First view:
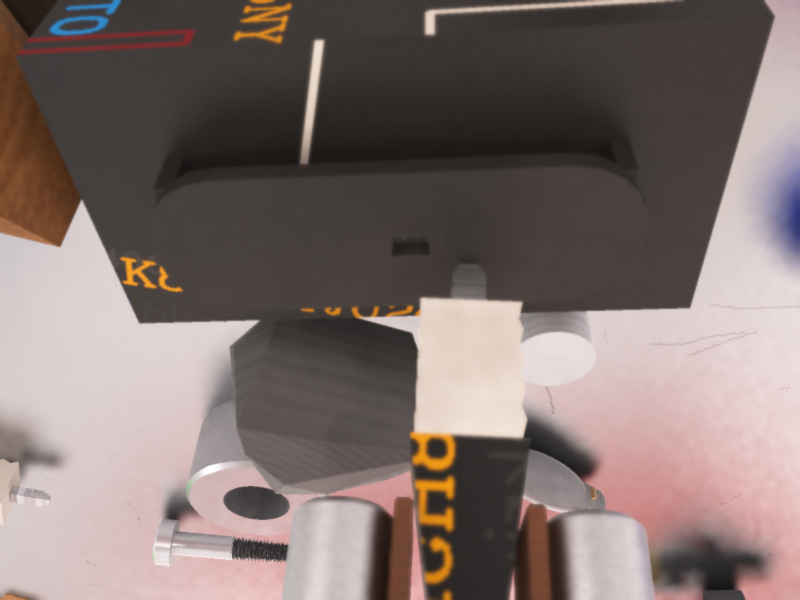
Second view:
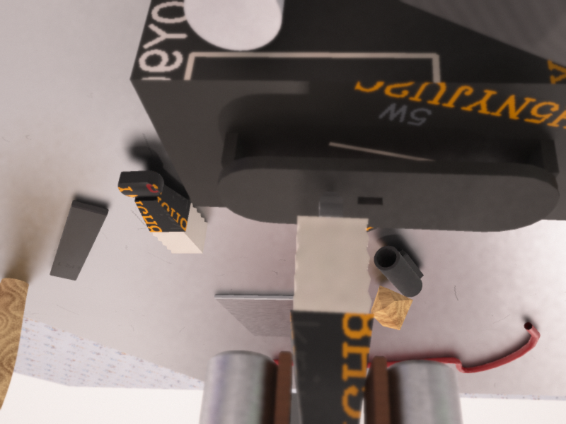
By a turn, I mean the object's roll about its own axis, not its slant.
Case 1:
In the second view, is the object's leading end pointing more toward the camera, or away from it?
away
